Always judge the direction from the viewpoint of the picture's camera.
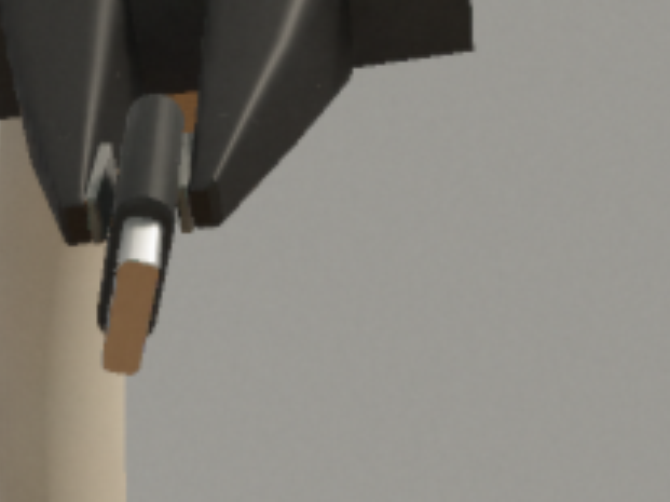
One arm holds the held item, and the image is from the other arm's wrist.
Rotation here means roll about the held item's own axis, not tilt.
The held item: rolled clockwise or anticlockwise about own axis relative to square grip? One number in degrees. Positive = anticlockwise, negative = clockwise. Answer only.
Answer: -19
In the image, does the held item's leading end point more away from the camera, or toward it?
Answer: toward
